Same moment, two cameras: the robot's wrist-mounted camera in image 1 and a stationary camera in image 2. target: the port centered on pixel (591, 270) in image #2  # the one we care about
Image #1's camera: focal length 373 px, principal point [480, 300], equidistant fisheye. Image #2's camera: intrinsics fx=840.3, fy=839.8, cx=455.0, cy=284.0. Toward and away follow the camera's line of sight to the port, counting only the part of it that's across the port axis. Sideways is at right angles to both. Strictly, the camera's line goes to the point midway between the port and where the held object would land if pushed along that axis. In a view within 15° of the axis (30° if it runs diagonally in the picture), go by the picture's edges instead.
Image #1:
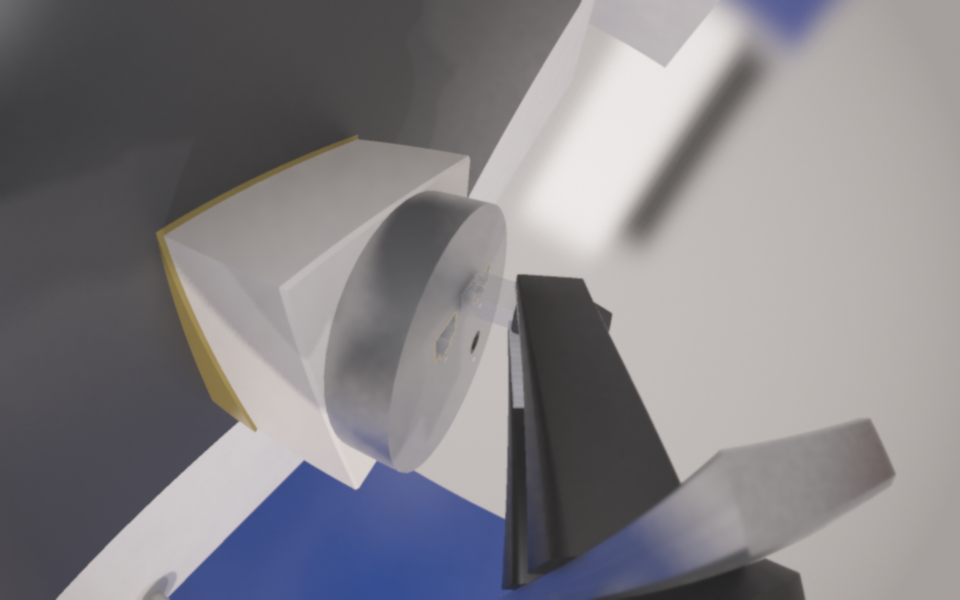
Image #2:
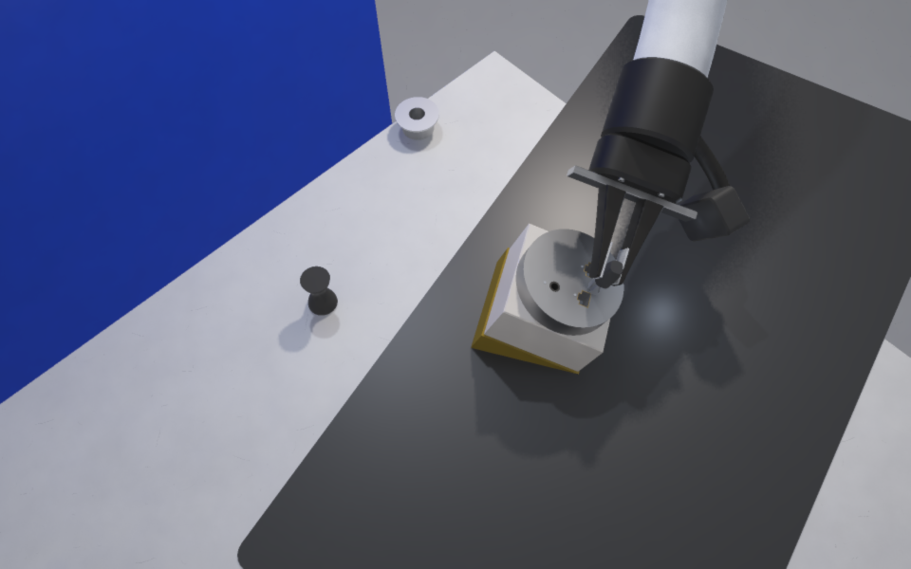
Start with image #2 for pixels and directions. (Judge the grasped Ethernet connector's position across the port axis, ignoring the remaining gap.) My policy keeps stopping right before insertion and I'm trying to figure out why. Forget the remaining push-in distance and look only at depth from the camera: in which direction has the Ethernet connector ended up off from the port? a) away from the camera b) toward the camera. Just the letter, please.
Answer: b
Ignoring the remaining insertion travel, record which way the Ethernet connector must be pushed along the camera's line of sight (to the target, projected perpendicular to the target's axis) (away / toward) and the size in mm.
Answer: Away, 10.4 mm
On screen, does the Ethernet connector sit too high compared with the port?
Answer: No
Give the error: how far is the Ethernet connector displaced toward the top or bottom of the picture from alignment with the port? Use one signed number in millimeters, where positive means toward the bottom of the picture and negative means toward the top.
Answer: +11.5 mm
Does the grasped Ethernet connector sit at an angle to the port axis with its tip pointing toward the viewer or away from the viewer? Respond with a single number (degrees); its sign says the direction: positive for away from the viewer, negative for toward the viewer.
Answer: -1
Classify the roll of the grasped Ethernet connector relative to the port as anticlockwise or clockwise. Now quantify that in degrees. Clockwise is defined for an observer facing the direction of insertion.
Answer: Anticlockwise, 3°
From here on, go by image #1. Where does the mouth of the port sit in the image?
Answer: [445, 336]
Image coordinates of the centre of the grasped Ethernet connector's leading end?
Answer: [468, 290]
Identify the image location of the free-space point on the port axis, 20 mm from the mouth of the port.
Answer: [517, 361]
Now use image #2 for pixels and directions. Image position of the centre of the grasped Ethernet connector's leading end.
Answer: [594, 288]
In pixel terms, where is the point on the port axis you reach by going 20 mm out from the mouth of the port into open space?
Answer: [602, 260]
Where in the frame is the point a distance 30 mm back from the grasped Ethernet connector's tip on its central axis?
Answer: [611, 272]
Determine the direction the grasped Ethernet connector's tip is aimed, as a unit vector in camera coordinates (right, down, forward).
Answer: [-0.29, 0.41, 0.87]
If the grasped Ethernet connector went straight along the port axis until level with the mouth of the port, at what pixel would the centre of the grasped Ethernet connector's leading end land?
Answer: [594, 288]
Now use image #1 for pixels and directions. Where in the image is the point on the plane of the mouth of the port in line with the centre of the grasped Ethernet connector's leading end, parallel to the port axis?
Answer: [468, 290]
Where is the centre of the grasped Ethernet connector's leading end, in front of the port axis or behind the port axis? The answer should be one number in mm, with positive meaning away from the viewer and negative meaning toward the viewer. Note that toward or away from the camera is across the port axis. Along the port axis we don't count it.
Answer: 7.0
